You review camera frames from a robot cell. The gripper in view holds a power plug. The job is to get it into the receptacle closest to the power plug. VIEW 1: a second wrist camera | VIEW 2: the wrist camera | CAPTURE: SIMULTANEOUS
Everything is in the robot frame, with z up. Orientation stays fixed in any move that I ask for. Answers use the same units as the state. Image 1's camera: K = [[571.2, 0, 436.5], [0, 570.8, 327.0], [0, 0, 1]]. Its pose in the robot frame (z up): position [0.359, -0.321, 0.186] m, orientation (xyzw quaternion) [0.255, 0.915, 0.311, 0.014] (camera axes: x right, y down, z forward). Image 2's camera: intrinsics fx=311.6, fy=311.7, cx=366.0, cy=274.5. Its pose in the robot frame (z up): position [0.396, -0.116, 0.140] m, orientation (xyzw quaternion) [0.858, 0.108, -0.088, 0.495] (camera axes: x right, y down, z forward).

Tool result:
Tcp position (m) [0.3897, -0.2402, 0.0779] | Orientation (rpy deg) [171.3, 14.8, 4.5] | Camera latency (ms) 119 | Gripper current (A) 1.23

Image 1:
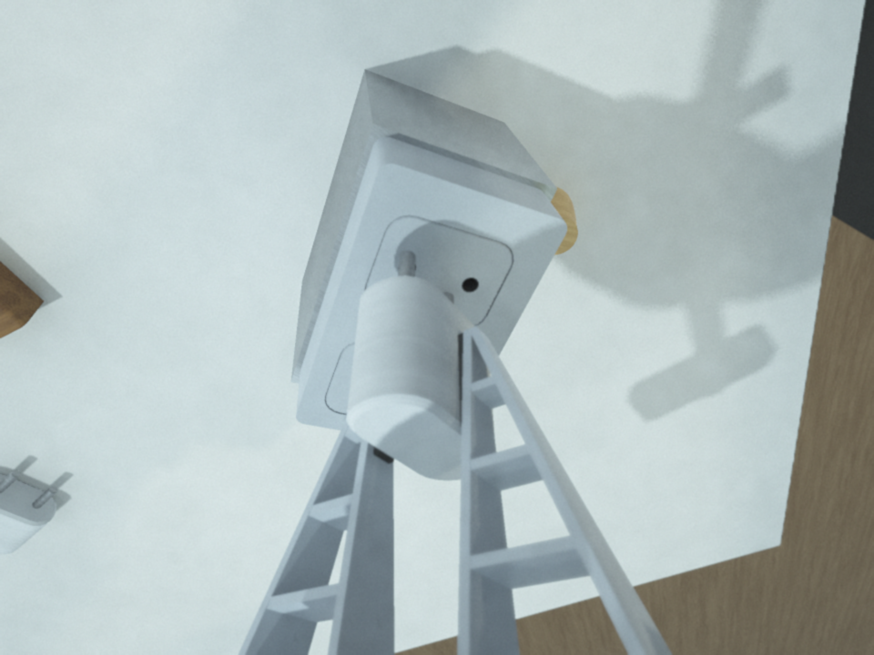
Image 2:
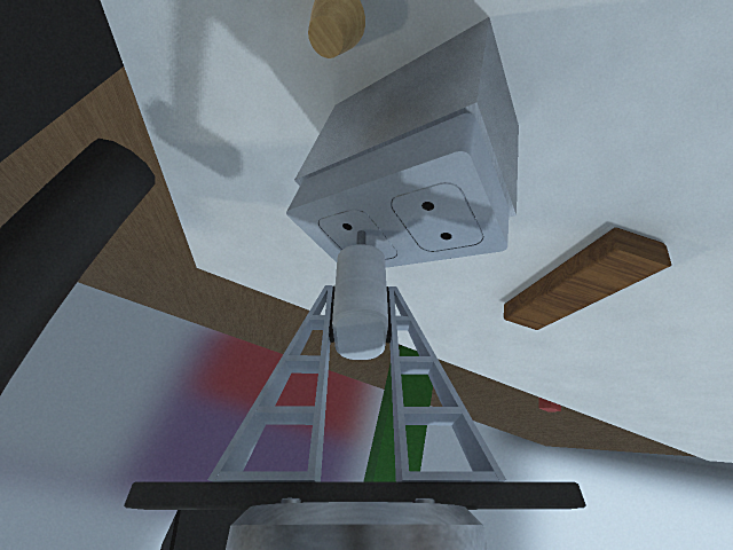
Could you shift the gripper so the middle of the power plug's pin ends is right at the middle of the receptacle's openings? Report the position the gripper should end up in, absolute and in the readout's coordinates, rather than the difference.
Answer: [0.3873, -0.2372, 0.0759]
